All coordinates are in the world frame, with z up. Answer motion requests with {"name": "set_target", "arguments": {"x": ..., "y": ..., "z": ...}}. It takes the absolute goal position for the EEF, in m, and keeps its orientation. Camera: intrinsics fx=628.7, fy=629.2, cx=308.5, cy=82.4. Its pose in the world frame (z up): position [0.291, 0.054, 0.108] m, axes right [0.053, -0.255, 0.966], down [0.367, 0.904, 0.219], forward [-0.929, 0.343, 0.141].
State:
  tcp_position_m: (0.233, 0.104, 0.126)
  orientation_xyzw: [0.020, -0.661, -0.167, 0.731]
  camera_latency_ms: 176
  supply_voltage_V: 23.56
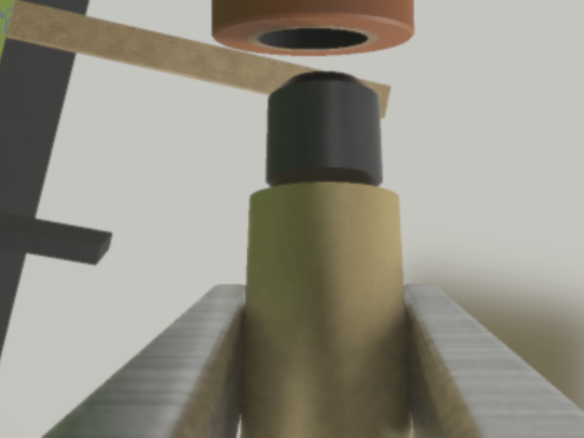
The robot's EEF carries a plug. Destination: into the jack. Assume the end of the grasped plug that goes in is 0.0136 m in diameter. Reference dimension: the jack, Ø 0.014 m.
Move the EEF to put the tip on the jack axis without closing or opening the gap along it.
{"name": "set_target", "arguments": {"x": 0.232, "y": 0.105, "z": 0.125}}
